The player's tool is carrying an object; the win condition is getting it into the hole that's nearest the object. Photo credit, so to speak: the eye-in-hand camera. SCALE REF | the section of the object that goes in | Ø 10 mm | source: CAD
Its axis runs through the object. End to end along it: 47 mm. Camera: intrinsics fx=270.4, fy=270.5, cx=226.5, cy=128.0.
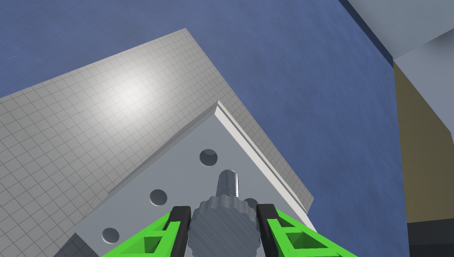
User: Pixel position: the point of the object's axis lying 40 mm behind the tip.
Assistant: (224, 226)
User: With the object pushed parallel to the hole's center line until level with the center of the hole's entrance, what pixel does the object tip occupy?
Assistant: (227, 158)
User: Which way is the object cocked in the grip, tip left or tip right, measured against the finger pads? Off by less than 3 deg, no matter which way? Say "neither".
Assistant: right
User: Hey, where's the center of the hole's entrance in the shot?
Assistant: (208, 157)
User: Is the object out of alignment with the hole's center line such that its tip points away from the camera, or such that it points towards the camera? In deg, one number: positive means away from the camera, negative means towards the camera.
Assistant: -5
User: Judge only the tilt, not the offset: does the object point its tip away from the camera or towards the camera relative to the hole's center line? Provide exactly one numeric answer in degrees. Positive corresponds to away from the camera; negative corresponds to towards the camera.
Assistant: -5
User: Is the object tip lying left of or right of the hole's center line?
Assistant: right
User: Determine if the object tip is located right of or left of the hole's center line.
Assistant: right
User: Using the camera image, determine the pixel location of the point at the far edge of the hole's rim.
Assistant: (207, 166)
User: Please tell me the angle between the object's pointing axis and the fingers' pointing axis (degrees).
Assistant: 7 deg
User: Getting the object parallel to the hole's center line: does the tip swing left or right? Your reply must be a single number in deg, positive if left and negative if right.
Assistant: 2
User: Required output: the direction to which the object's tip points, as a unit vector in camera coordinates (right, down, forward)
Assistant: [0.04, -0.24, 0.97]
